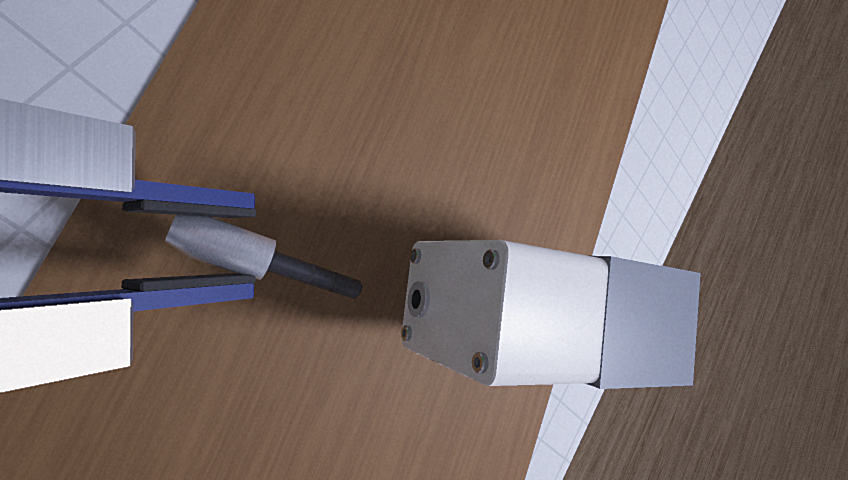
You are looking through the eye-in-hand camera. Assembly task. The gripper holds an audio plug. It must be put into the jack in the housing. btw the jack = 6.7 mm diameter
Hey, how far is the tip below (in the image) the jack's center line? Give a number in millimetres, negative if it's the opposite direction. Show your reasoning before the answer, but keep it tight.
Tip at (359, 290), jack at (416, 299)
Gap along the axis ≈ 19.7 mm
Pushed straight in, it lands at (412, 295)
Its miss has a component of 3.3 px toward the top of the picture
Scale that way ≈ 2.95 px/mm
Offset = 3.3 / 2.95 = 1.1 mm
Answer: -1.1

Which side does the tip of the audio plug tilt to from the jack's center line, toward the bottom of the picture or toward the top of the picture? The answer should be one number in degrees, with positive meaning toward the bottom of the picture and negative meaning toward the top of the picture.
12

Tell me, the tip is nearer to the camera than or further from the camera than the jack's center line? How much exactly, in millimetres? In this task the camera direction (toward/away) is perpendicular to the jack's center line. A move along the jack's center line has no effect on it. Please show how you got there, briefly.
Tip at (359, 290), jack at (416, 299)
Gap along the axis ≈ 19.7 mm
Pushed straight in, it lands at (412, 295)
Its miss has a component of 3.8 px further from the camera
Scale that way ≈ 1.39 px/mm
Offset = 3.8 / 1.39 = 2.7 mm
Answer: 2.7 mm further
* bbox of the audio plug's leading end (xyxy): [355, 284, 362, 297]
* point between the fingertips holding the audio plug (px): (245, 245)
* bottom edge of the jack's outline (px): (415, 309)
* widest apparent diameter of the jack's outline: 20 px
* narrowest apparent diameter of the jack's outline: 9 px
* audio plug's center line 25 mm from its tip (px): (284, 265)
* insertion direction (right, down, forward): [0.87, 0.14, 0.48]
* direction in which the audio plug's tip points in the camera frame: [0.82, 0.35, 0.45]
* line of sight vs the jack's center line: 61°
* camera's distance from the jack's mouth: 14.6 cm
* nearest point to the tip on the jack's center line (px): (361, 294)
